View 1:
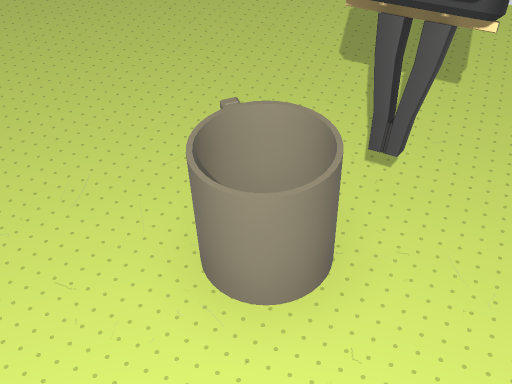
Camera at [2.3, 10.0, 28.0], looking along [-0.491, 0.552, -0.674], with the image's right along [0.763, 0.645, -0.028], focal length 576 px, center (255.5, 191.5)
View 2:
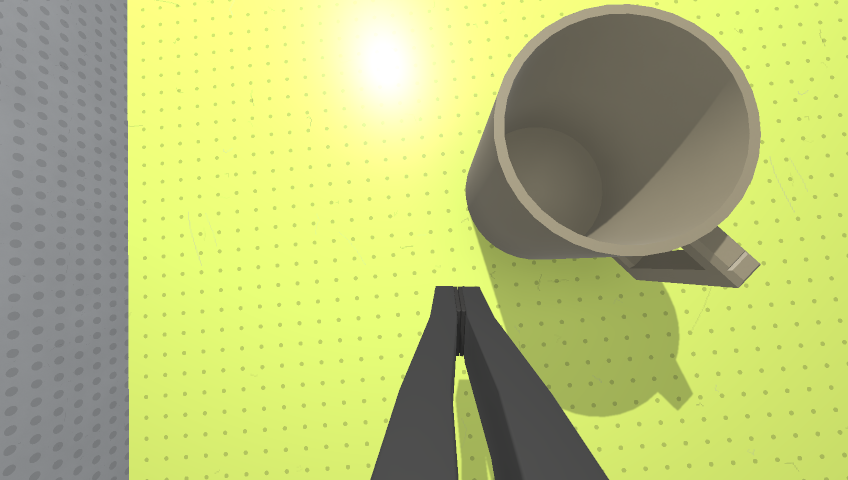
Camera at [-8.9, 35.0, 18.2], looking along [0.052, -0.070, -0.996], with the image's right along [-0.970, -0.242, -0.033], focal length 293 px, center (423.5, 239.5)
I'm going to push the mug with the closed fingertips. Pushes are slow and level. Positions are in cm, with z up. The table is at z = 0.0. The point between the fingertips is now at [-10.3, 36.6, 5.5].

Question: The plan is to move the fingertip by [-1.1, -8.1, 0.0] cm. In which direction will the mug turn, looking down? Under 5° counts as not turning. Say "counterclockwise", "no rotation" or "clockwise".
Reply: clockwise
